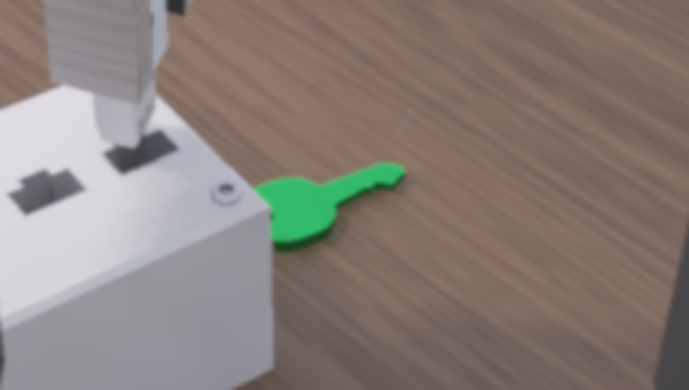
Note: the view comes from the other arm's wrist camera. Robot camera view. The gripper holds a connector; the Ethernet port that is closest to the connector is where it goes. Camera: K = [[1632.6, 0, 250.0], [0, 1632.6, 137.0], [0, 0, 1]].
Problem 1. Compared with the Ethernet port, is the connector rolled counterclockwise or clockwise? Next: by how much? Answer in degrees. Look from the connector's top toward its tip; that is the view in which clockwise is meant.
39.8° counterclockwise
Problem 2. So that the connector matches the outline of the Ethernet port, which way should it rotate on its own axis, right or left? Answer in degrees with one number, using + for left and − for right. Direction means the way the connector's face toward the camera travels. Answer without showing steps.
39.8
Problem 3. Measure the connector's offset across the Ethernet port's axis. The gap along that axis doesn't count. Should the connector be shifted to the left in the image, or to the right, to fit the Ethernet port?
It should be shifted to the right.
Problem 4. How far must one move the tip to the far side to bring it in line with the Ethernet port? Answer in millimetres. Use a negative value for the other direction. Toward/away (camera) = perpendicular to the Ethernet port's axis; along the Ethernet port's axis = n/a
-3.6
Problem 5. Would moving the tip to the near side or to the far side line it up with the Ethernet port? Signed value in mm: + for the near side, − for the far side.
3.6
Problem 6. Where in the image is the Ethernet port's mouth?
(141, 151)
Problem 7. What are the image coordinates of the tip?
(128, 125)
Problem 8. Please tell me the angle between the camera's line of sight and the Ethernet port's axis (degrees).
50.3
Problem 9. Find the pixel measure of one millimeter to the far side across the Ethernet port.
3.6
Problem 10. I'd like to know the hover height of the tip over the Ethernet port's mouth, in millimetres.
3.3
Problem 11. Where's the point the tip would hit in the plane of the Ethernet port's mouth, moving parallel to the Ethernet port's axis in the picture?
(130, 139)
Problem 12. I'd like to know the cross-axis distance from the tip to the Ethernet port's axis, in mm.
4.1
